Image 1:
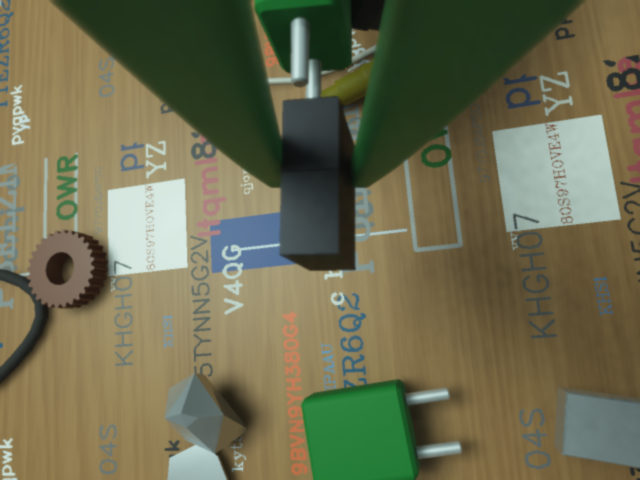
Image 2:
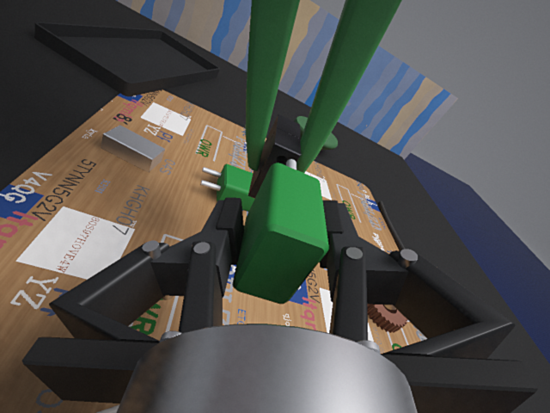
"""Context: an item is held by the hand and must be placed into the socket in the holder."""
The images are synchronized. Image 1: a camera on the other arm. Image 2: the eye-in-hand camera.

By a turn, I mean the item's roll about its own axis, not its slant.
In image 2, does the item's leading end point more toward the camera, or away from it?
Away
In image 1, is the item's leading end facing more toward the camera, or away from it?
Toward
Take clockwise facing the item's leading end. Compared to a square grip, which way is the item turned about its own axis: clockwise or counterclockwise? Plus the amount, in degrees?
24 degrees counterclockwise
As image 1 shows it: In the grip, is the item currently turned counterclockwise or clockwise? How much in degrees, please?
24 degrees counterclockwise
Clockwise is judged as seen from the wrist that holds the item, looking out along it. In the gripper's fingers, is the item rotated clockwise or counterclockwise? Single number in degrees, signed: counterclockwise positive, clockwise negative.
-24
